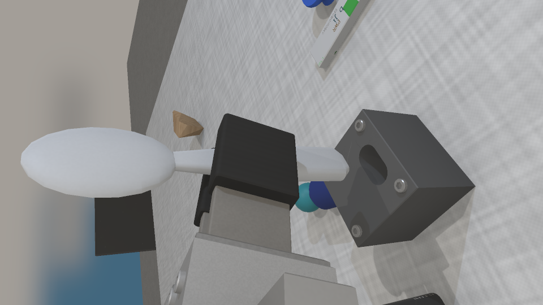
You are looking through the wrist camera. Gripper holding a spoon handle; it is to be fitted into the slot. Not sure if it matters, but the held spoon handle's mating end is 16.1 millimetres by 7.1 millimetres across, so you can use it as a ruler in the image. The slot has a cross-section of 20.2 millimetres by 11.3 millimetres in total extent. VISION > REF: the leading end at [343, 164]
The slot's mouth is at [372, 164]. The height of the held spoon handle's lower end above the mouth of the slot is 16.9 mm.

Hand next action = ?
It's lined up and straight, so push it straight in.

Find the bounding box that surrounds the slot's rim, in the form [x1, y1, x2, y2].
[359, 144, 387, 185]

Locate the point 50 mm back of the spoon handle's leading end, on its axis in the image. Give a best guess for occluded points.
[233, 162]

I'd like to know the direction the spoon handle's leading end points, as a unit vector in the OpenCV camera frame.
[0.87, 0.03, 0.49]

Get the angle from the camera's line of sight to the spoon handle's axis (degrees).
49°

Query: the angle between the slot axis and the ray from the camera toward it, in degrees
45°

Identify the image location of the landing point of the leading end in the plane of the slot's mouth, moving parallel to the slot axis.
[372, 164]

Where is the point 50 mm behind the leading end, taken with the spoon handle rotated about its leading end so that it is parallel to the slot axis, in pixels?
[233, 162]
